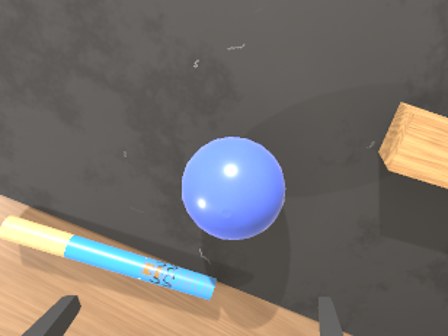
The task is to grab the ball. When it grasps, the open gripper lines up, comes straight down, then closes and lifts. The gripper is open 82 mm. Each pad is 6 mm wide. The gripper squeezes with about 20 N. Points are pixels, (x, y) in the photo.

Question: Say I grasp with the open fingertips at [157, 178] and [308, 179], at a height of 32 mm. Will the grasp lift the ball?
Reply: Yes
